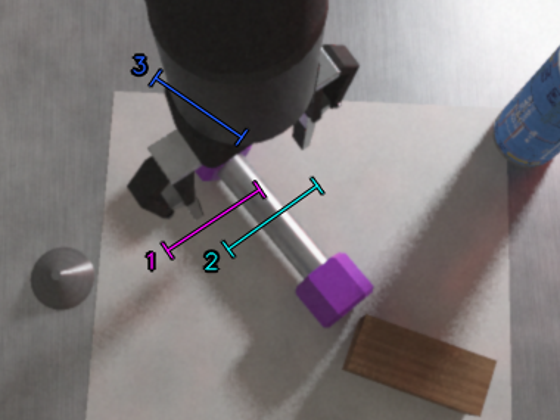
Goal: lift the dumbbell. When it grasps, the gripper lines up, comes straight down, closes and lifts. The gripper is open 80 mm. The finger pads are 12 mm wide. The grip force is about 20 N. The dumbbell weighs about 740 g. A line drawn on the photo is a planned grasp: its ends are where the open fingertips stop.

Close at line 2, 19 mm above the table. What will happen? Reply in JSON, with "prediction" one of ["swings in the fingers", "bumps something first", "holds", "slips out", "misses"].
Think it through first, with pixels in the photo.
Open fingertips: (228, 249) and (317, 185)
Way in: clear.
The fingers overlap it by 14 mm from their tips.
Width at the pads: 24 mm
Once gripped, the pads press on it head-on.
Weight: about 740 g
Center of mass: (273, 216), 1 mm horizontally from the middle of where it's gripped
The pads can hold that.
Answer: {"prediction": "holds"}
